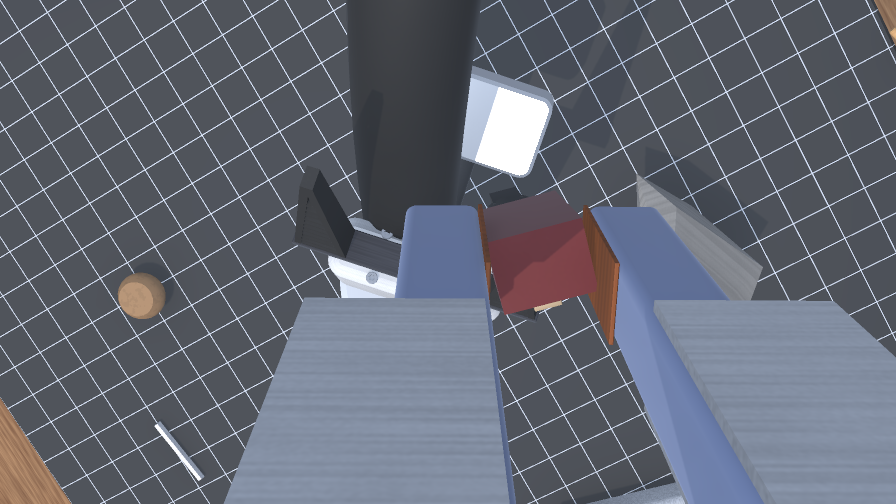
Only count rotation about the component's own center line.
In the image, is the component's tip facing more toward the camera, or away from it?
away
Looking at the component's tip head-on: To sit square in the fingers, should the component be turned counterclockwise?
yes
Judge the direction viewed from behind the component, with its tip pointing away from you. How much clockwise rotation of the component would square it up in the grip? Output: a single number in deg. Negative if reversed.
15
